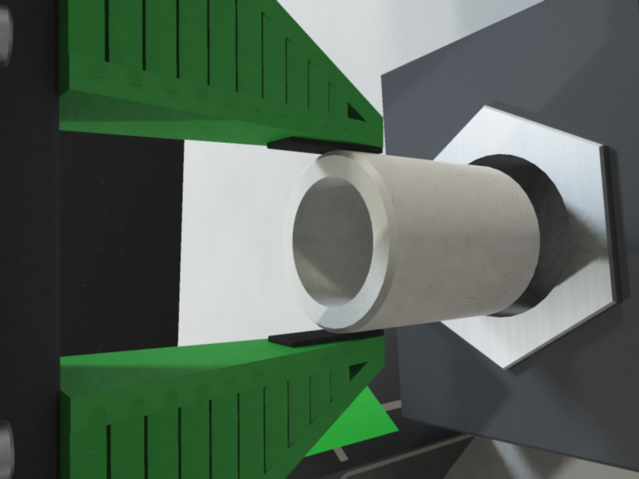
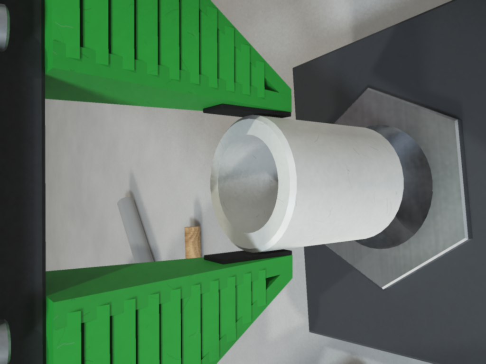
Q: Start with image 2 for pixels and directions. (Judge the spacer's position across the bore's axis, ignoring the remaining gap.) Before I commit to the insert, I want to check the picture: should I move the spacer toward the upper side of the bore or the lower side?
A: Move it toward the lower side in the picture.

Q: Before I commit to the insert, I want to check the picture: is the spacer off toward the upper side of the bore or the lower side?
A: It's off toward the upper side in the picture.

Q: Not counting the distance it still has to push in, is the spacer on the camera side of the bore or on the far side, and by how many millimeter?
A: On the far side, 0.7 mm.

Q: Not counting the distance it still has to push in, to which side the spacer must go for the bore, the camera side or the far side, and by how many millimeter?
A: To the camera side, 0.7 mm.

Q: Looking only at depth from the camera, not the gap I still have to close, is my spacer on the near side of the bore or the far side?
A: It's on the far side.
